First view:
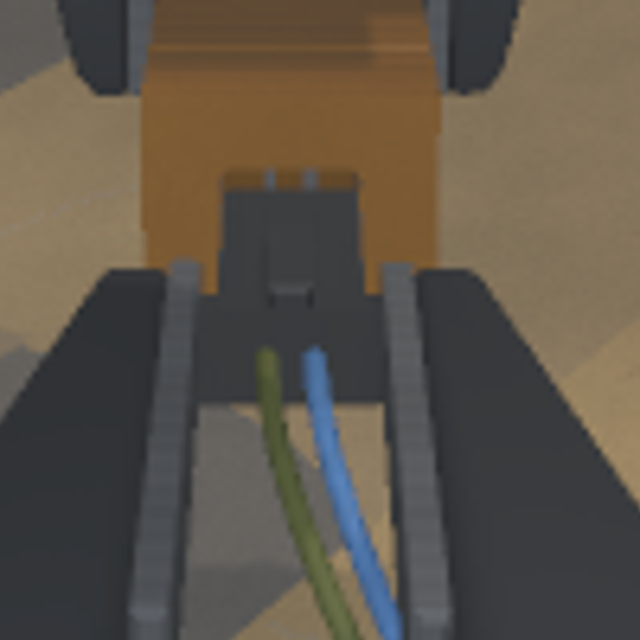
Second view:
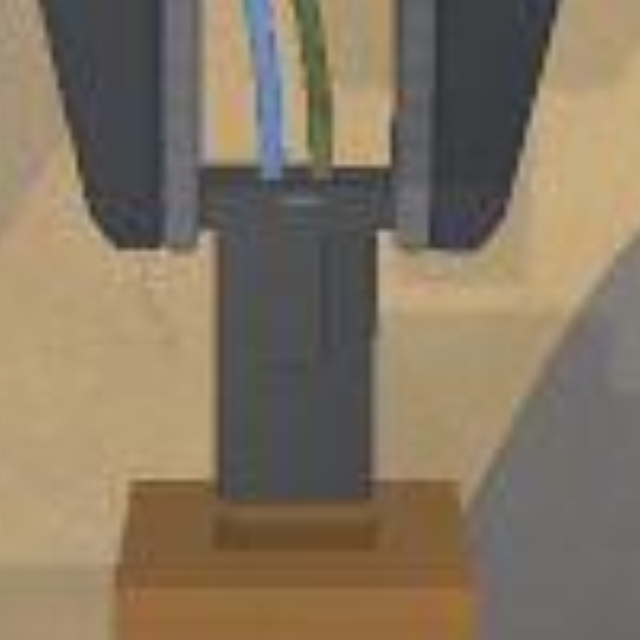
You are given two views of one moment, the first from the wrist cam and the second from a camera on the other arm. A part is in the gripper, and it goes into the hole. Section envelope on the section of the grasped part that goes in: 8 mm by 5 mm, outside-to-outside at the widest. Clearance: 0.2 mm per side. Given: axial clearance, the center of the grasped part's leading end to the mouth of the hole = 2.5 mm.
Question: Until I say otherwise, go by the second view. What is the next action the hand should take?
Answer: It's lined up and straight, so push it straight in.

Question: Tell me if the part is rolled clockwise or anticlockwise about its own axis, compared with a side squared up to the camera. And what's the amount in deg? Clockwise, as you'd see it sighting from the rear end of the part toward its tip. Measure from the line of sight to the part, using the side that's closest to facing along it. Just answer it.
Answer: 0°

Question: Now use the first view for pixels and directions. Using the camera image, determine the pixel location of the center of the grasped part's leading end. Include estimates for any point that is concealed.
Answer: (290, 227)

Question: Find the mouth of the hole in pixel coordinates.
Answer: (290, 211)

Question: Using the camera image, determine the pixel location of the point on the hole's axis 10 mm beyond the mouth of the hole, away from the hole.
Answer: (291, 285)

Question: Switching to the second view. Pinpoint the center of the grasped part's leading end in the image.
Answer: (294, 486)

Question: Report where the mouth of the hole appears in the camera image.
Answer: (294, 531)

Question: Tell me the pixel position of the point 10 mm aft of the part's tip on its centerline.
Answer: (295, 300)

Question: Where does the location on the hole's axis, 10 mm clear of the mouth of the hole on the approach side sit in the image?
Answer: (294, 347)

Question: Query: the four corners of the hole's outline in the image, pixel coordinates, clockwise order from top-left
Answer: (215, 512), (372, 512), (376, 551), (212, 551)

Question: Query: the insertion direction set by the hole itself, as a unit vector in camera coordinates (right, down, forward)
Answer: [0.00, 0.96, 0.27]

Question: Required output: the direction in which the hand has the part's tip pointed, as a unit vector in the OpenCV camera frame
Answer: [-0.01, 0.96, 0.27]

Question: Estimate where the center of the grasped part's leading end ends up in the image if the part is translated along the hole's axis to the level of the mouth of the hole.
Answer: (294, 532)

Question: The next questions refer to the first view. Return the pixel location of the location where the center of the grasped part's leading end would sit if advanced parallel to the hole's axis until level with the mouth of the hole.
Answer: (290, 209)
